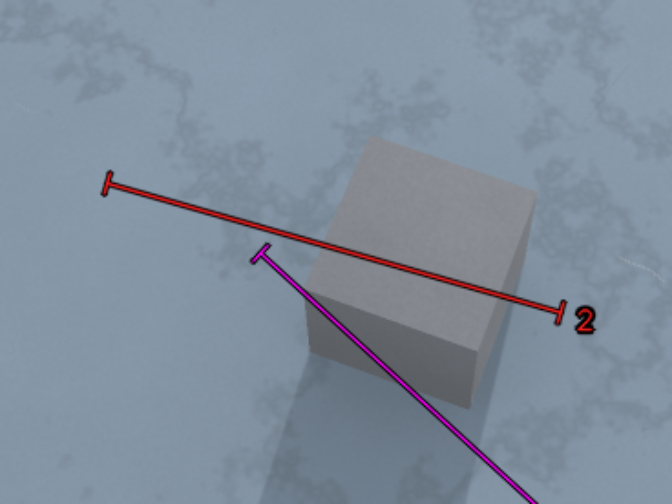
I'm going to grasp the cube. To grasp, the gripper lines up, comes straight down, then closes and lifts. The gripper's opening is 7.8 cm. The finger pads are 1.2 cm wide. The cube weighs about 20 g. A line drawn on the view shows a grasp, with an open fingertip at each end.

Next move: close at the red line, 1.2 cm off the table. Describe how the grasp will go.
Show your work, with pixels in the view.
Open fingertips: (107, 183) and (560, 312)
Way in: clear.
The fingers overlap it by 1.7 cm from their tips.
Width at the pads: 2.7 cm
Once gripped, the pads press on it head-on.
Weight: about 20 g
Center of mass: (420, 274), 0.1 cm horizontally from the middle of where it's gripped
The pads can hold that.
Answer: It's held firmly, and lifts cleanly.
